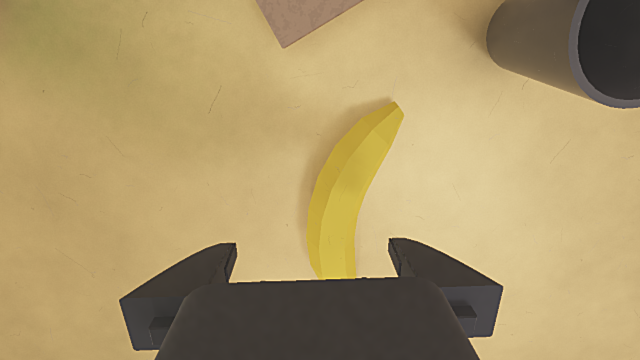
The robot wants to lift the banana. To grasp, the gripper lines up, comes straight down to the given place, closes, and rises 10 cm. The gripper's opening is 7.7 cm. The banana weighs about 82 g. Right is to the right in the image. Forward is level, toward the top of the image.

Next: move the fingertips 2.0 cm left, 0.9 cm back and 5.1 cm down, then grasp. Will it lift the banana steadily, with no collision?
No.

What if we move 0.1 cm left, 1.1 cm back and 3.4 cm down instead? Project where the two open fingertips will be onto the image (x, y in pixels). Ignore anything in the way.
(247, 233) and (372, 229)

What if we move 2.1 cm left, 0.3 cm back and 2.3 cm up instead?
(179, 283) and (352, 278)

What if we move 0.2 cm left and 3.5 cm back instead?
(239, 304) and (379, 299)

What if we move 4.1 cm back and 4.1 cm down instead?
(254, 267) and (369, 263)

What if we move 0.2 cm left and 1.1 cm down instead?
(236, 238) and (379, 233)

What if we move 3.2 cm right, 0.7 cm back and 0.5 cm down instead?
(300, 254) and (443, 250)

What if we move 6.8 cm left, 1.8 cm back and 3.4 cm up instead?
(64, 334) and (246, 327)
